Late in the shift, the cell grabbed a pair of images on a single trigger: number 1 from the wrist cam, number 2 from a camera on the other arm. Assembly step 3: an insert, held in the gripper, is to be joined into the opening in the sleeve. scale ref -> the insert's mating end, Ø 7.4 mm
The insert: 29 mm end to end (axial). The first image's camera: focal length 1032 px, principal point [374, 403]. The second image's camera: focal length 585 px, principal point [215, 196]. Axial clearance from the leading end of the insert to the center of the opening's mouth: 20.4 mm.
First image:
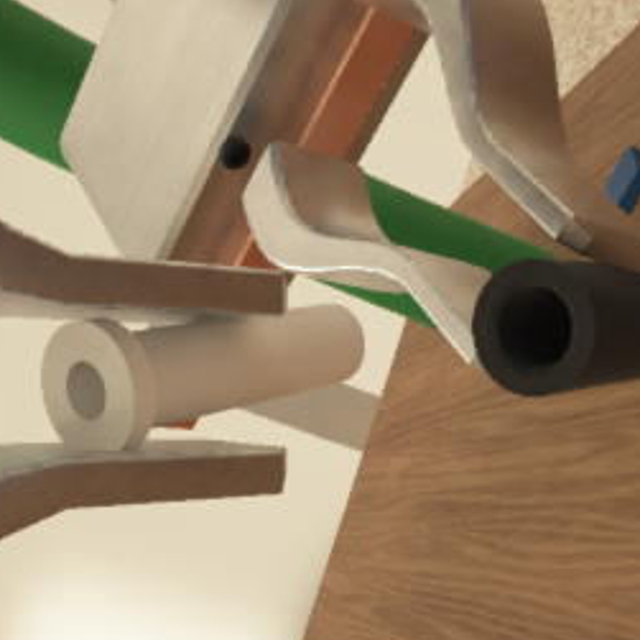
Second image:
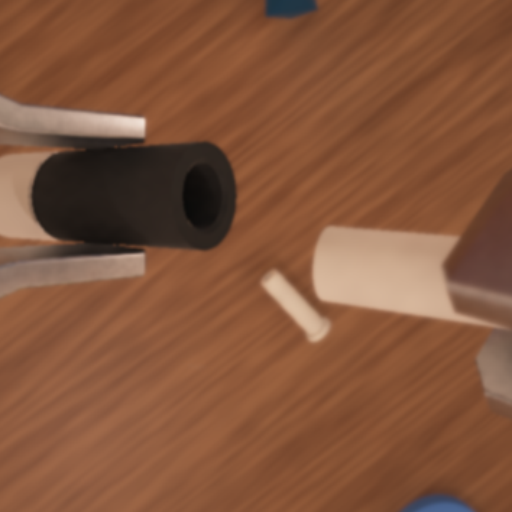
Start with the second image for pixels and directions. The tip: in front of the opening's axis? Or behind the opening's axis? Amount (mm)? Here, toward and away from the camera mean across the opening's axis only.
In front, 6.8 mm
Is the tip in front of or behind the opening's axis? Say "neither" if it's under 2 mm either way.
In front
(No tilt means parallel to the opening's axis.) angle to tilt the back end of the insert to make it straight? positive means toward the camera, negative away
+3.7°
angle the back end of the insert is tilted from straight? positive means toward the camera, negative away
-3.7°
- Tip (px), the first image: [332, 342]
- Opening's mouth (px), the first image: [531, 328]
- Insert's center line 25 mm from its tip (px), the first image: [125, 383]
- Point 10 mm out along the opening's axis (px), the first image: [481, 331]
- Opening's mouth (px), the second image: [206, 196]
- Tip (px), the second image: [327, 263]
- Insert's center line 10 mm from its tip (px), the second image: [432, 275]
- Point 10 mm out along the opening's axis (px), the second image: [273, 196]
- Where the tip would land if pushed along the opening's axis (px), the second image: [170, 251]
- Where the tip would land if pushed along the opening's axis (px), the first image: [450, 335]
